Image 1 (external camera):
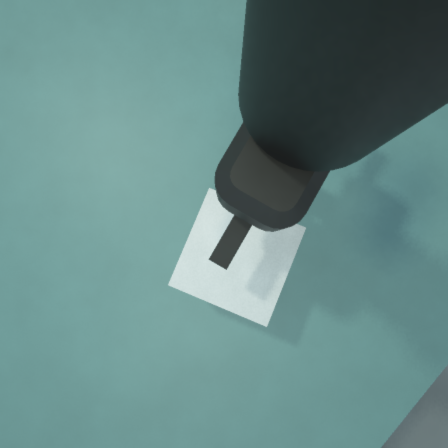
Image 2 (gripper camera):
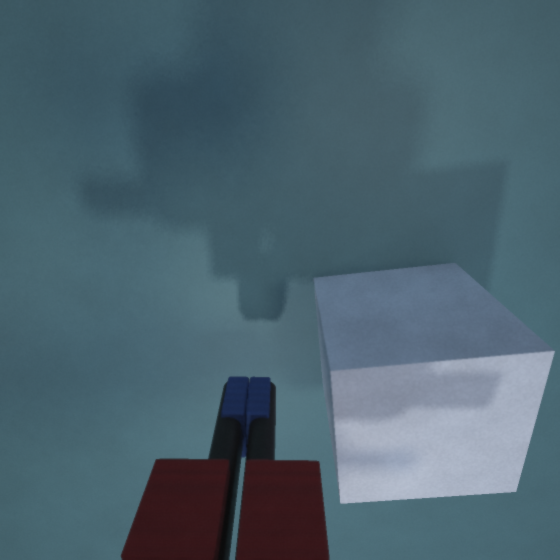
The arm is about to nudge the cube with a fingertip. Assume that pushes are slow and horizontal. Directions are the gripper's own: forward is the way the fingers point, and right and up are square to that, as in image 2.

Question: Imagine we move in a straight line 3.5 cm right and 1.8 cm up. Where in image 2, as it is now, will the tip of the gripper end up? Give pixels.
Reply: [358, 358]

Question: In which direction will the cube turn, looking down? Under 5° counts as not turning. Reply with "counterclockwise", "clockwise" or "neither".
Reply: clockwise

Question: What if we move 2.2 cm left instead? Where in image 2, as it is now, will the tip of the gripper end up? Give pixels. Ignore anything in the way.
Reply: [185, 397]

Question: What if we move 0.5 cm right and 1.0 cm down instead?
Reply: [265, 418]
